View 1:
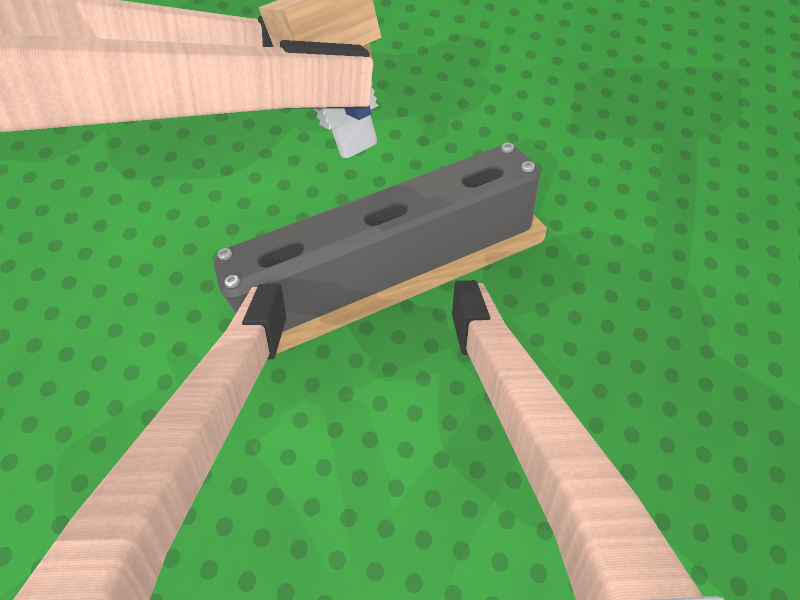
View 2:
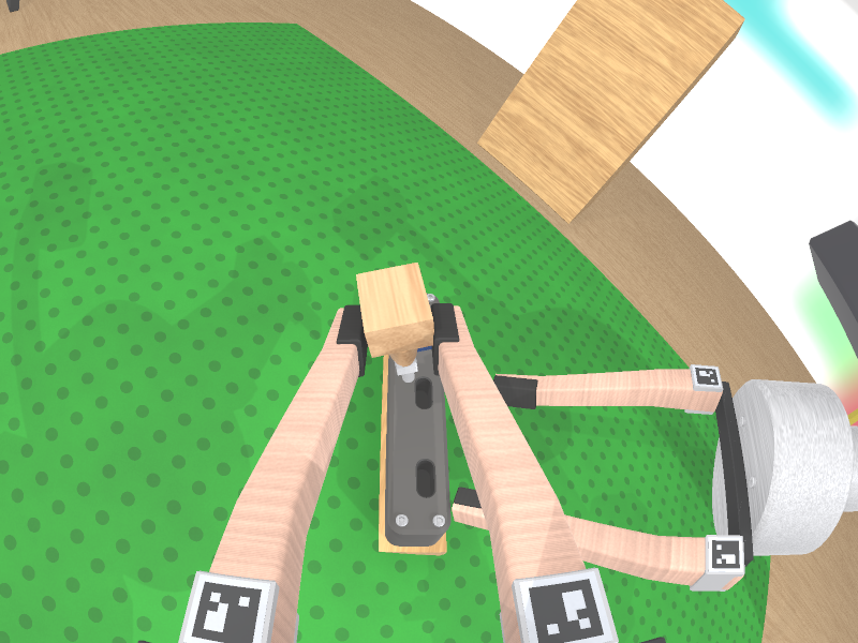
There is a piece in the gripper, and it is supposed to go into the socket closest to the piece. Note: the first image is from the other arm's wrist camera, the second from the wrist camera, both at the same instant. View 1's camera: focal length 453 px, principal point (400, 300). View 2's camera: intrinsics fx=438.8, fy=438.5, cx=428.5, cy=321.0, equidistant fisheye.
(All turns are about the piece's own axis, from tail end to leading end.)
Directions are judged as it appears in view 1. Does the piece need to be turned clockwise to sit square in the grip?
Yes

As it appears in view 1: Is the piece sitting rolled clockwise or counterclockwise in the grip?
Counterclockwise

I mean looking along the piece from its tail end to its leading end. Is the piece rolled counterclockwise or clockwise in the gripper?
Counterclockwise
